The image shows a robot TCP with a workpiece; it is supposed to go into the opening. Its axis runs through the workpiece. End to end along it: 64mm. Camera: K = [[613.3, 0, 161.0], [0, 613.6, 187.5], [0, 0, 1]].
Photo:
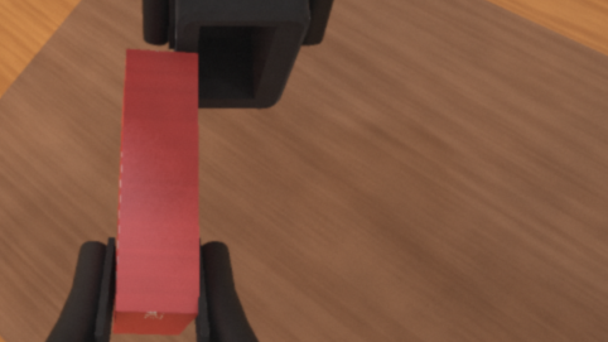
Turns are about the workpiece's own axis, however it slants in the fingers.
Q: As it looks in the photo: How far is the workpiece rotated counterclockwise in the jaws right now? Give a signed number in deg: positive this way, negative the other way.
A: -5
